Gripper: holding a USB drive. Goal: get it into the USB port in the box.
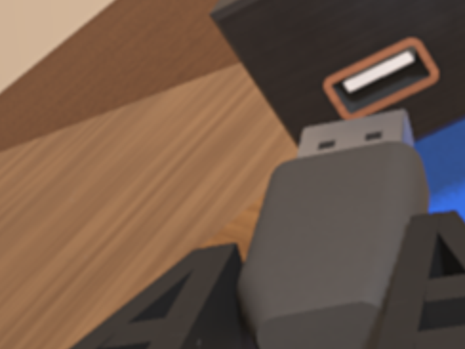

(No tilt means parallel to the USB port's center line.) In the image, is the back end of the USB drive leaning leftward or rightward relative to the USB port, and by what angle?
Rightward, 4°
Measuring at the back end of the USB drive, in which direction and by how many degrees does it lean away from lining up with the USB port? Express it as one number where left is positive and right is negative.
-4°
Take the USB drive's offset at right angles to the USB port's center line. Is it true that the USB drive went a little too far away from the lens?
No
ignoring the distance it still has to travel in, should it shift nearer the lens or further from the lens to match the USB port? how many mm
further from the lens, 0.8 mm
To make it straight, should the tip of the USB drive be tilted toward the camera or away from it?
The tip should be tilted 2° toward the camera.
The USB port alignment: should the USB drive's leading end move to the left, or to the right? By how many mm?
Right, 0.5 mm
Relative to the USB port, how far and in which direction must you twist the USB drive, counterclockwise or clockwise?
Twist it 17° counterclockwise.
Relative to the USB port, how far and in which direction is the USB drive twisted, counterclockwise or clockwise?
It's twisted 17° clockwise.
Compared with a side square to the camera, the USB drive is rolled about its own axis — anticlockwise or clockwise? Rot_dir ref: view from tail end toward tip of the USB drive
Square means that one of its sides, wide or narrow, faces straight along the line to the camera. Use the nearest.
Anticlockwise
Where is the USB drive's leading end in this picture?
(358, 135)
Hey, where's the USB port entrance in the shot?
(381, 80)
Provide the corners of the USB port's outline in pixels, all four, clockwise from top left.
(329, 84), (413, 43), (432, 75), (349, 115)
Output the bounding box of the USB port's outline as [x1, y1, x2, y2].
[329, 43, 432, 115]
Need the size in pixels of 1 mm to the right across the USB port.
7.8
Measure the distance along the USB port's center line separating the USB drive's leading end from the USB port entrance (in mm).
16.9 mm
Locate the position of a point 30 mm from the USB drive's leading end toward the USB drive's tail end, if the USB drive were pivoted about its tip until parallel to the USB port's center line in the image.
(309, 288)
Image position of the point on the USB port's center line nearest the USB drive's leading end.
(361, 142)
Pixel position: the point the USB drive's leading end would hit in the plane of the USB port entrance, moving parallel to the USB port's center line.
(378, 73)
